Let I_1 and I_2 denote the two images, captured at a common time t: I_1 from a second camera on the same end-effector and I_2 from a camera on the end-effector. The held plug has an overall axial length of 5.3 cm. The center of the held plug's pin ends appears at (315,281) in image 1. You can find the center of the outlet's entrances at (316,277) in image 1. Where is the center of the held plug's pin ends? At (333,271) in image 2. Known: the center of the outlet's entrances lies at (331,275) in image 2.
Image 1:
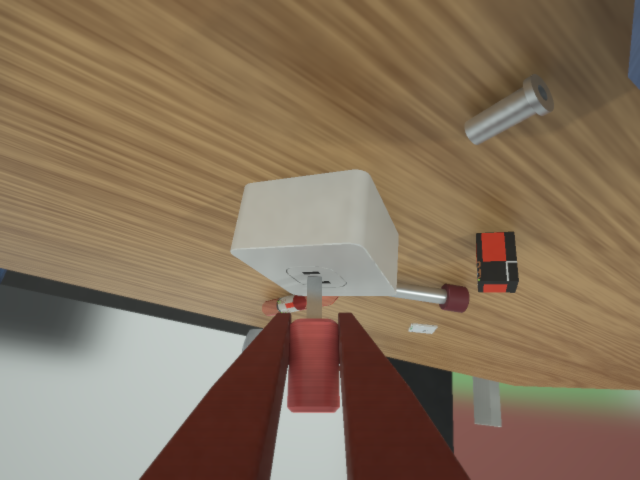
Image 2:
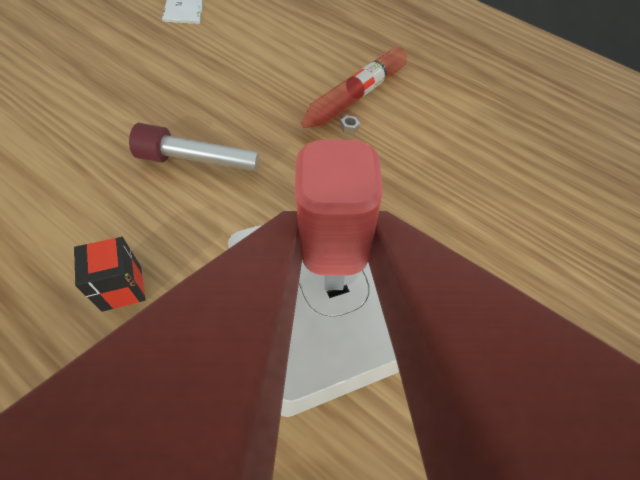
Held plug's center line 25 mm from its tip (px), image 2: (335,234)
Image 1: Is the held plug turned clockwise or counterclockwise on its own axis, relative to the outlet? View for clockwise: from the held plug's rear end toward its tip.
Clockwise
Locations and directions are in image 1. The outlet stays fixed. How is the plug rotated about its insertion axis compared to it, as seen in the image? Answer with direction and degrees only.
clockwise 22 degrees
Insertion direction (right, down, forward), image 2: [-0.11, 0.53, 0.84]
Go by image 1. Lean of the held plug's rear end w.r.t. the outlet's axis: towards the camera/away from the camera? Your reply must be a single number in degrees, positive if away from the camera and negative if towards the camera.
-2
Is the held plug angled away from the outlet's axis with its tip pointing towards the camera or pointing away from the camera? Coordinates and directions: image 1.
Away
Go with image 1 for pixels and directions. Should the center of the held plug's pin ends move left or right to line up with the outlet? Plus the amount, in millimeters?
1 mm right
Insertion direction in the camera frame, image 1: [0.11, -0.91, 0.39]
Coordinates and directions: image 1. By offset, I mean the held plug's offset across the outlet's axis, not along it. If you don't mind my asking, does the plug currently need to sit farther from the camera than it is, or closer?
closer
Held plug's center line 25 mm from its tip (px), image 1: (314,338)
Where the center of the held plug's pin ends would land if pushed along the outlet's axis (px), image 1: (315,278)
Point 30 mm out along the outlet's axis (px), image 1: (308,346)
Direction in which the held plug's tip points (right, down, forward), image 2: [0.00, 0.50, 0.86]
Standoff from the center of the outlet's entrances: 2 mm
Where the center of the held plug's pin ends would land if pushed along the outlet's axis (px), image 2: (332,273)
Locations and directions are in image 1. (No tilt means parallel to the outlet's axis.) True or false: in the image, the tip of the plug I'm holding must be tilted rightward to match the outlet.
True
